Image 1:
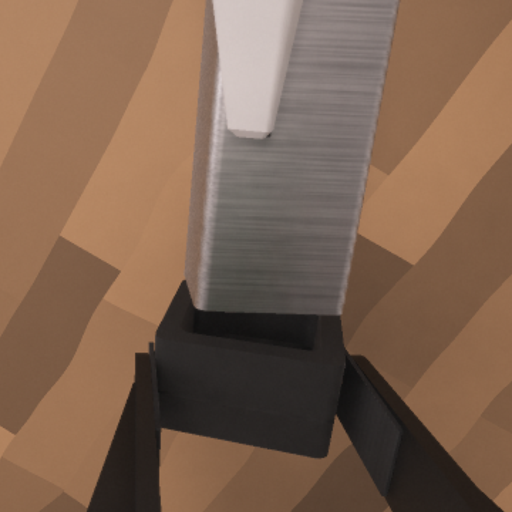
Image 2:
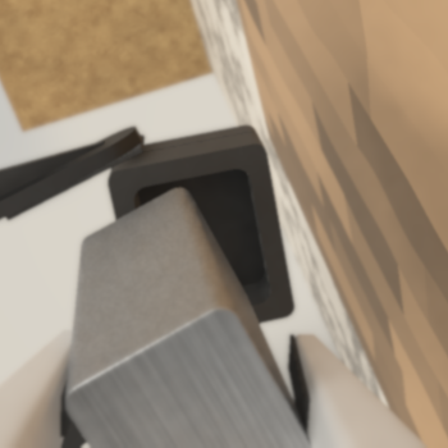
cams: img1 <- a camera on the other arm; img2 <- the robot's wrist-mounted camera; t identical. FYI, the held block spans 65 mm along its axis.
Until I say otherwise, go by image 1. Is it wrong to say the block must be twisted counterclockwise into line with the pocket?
Yes
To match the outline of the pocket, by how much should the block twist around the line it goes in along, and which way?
Clockwise, 17°.
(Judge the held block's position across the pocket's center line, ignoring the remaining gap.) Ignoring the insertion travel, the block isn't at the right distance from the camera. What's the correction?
Move it farther from the camera.
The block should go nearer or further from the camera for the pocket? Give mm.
Further, 8.5 mm.
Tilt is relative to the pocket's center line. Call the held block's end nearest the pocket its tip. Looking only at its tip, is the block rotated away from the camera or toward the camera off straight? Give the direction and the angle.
Toward the camera, 5°
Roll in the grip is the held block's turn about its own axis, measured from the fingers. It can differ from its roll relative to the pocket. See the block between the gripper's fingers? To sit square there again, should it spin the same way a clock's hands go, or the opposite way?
It should spin the same way as a clock's hands, by 30°.
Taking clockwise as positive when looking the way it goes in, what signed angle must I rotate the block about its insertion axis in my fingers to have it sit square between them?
30°
